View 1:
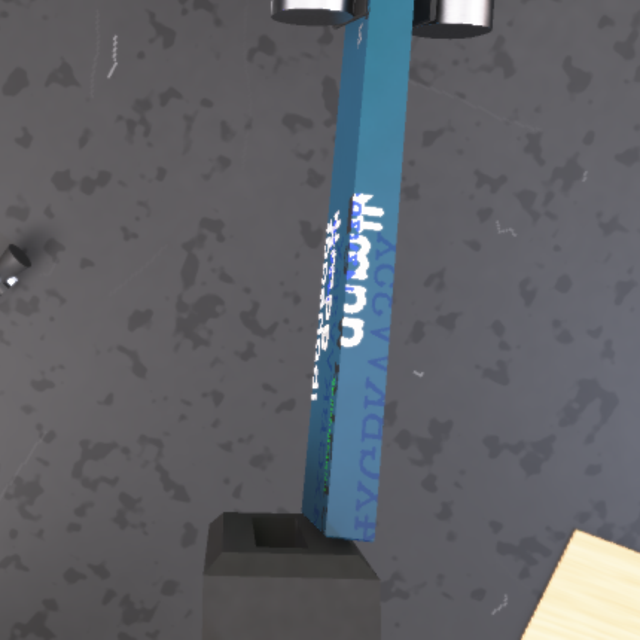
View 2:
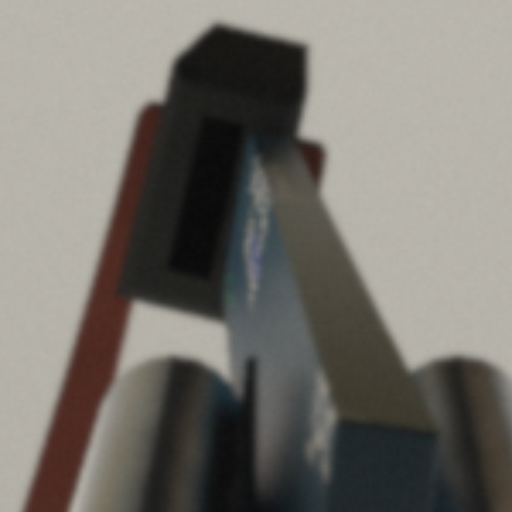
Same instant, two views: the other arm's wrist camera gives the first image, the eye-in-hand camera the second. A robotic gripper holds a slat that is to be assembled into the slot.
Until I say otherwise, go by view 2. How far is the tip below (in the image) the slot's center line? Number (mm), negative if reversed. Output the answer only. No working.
1.8
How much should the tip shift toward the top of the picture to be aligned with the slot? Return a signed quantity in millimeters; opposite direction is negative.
1.8
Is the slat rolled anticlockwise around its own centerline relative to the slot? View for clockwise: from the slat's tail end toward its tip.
yes
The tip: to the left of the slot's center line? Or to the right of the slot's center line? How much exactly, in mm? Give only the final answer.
6.7 mm right
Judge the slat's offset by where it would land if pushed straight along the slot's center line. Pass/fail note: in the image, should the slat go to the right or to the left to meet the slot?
To the left
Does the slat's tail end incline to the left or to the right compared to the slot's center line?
right
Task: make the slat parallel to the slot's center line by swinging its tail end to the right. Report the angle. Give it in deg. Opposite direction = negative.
-5.9
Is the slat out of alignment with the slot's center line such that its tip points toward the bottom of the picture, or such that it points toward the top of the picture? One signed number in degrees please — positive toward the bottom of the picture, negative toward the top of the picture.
0.8
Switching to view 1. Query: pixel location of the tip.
(334,526)
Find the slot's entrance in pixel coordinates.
(277,531)
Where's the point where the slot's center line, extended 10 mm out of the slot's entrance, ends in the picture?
(277,446)
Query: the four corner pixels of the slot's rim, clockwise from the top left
(251,517), (295,518), (308,548), (256,547)
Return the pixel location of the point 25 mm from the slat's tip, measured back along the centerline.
(351,322)
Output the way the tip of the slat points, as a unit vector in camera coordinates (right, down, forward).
[-0.12, 0.97, -0.21]
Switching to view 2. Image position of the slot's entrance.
(206,196)
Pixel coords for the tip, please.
(258,212)
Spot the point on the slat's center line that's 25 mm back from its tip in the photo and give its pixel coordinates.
(271,267)
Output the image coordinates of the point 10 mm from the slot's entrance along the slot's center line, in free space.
(198,216)
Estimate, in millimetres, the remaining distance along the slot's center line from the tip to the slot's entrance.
0.7 mm
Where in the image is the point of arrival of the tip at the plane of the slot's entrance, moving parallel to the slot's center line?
(258,211)
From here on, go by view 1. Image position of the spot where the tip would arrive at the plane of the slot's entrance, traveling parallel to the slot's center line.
(334,532)
